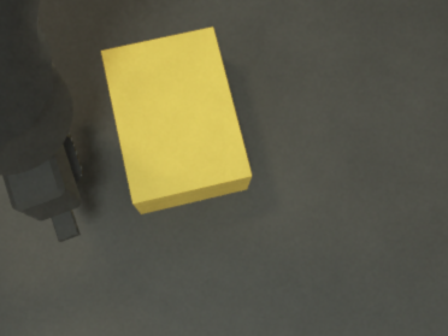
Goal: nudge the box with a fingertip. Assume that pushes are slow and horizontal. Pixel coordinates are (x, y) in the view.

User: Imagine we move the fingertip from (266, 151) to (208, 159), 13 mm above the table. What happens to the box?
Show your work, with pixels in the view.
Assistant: In the view, it goes mostly left.
The center of mass is at (176, 122). Projected to the push's height, it's at (177, 126).
The push's line passes below the center of mass.
Pushing left, below the center of mass, turns it clockwise.
Answer: It slides, and turns clockwise by about 20° (seen from above).
